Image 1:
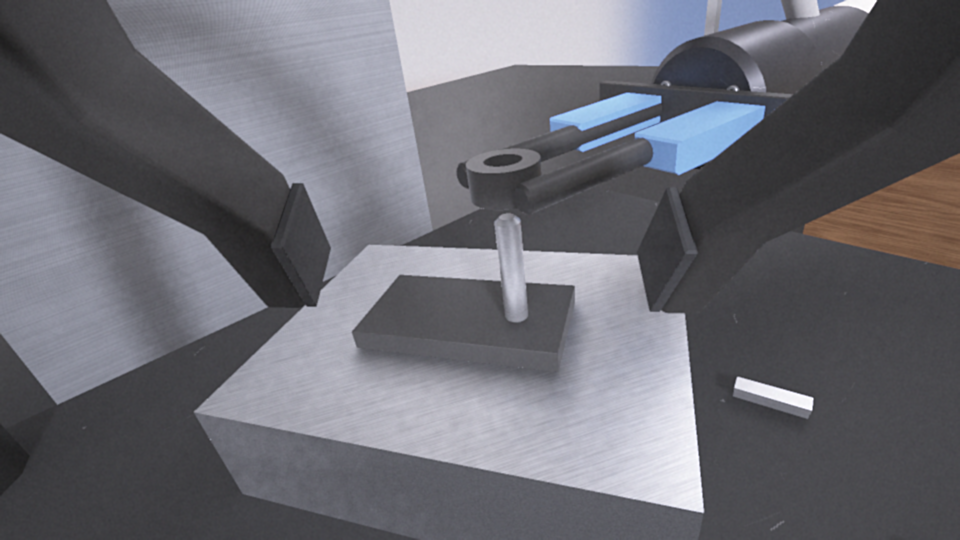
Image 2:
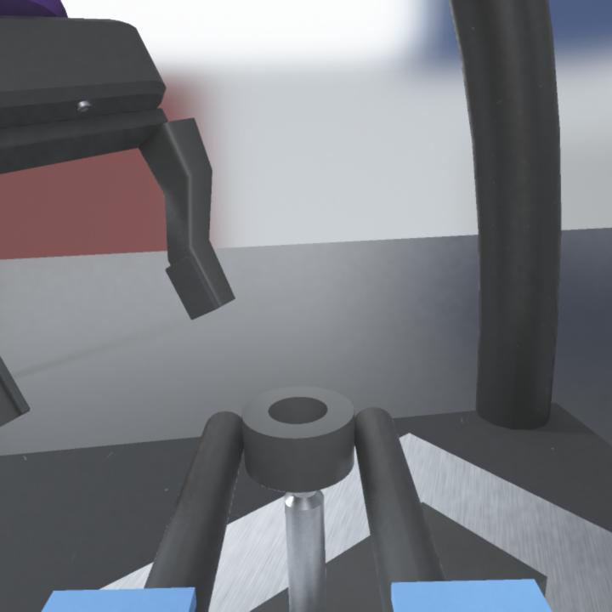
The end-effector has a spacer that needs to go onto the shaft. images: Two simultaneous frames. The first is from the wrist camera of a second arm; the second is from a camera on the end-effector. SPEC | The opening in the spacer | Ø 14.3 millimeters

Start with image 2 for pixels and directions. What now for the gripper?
It's lined up and straight, so push it straight on.
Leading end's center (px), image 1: (506, 195)
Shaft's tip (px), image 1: (506, 216)
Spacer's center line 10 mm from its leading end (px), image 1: (503, 170)
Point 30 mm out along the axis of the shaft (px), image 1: (499, 139)
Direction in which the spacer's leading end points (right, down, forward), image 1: [0.12, 0.86, 0.50]
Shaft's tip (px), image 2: (303, 490)
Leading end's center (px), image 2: (299, 460)
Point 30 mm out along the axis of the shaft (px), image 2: (300, 380)
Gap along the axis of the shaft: 8.7 mm
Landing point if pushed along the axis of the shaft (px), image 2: (300, 491)
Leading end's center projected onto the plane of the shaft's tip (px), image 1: (508, 217)
